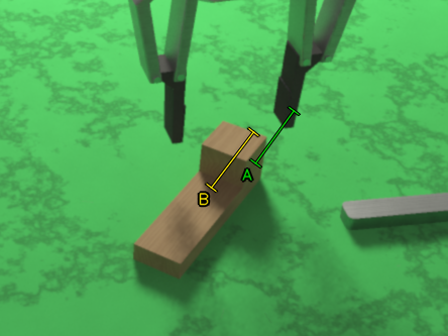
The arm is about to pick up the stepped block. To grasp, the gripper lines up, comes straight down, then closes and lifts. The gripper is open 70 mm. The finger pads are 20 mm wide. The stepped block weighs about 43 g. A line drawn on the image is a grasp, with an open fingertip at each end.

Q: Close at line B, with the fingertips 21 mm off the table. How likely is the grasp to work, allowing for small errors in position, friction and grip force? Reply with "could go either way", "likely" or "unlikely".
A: likely
